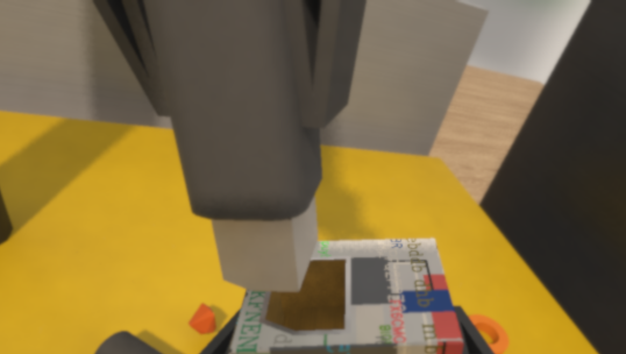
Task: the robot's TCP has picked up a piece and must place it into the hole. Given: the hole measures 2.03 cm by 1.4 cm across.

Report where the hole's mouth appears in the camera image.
(308, 292)
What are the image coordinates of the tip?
(272, 262)
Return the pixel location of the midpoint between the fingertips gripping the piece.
(254, 110)
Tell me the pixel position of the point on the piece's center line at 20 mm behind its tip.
(258, 151)
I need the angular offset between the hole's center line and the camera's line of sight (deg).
50
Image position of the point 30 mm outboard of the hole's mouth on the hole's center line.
(288, 133)
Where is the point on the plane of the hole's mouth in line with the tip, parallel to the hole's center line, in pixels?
(277, 287)
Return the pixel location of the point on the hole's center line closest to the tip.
(305, 267)
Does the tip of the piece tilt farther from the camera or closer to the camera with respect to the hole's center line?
Closer
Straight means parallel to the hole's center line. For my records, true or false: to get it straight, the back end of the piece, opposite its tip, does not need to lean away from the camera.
True
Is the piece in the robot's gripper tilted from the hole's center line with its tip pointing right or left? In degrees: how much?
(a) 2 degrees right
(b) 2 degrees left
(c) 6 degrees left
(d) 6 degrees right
b
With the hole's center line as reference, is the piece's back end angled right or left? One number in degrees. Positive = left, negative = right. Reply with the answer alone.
-2
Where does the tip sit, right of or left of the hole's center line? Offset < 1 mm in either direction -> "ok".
Left
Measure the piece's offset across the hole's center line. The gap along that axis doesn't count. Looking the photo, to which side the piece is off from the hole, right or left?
Left
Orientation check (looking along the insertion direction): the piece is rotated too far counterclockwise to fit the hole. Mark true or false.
False
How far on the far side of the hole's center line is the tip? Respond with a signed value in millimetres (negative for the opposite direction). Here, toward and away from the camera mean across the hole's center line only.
2.8
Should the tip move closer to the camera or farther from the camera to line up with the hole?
Closer
